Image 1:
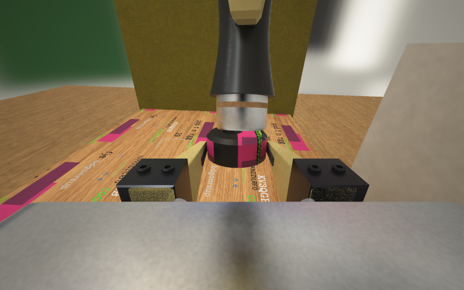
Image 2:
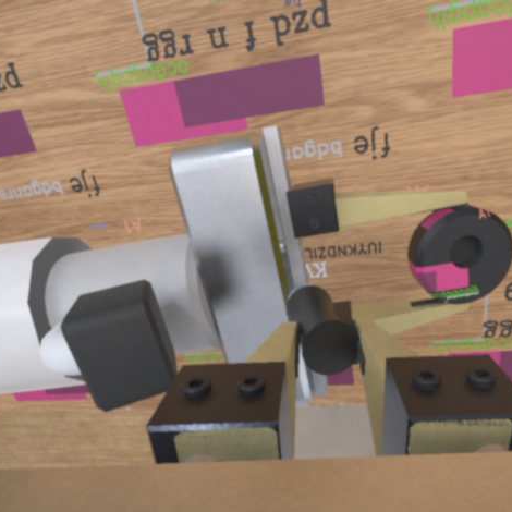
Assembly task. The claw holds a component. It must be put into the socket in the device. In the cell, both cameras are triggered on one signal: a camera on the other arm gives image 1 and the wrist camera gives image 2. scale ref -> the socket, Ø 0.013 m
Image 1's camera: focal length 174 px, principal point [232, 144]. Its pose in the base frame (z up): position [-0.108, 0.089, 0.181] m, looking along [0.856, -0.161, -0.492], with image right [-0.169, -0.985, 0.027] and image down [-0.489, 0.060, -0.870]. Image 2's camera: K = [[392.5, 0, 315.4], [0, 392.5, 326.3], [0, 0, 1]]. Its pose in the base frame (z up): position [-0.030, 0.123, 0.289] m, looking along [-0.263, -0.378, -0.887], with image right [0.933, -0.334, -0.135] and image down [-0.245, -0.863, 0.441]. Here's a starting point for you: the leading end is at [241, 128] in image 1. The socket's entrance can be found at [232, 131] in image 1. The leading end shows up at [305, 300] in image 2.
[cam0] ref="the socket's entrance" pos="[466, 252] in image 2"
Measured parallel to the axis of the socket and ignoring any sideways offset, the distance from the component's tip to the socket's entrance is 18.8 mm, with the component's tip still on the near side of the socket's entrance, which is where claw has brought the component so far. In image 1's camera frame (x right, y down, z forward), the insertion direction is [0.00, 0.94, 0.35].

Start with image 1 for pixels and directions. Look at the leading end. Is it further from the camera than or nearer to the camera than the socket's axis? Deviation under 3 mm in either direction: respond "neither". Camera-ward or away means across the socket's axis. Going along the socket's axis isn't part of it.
nearer

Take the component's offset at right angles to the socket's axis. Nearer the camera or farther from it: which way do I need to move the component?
Farther from it.

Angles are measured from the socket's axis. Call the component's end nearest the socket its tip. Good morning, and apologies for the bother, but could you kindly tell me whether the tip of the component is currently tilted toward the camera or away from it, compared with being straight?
Toward

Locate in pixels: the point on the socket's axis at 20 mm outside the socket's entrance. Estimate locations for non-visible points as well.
[232, 98]

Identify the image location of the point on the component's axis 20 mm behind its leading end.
[243, 44]

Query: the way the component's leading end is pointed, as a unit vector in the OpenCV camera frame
[-0.02, 0.98, 0.17]

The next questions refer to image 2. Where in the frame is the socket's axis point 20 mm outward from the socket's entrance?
[488, 265]

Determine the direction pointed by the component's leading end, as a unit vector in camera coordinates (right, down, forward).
[-0.20, -0.38, 0.90]

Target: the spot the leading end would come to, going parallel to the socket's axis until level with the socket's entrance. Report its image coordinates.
[306, 284]

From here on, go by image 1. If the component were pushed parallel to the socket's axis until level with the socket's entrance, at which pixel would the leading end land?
[239, 190]

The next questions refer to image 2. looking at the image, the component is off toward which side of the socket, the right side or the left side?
the left side
